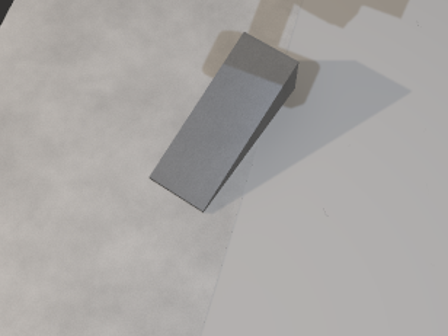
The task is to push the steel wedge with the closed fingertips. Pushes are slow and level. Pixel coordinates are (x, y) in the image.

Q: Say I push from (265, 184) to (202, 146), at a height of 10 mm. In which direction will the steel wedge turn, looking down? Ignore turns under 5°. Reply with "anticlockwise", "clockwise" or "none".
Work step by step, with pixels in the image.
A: In the image, it goes mostly left.
The center of mass is at (237, 107).
The push's line passes below the center of mass.
Pushing left, below the center of mass, turns it clockwise.
Answer: clockwise
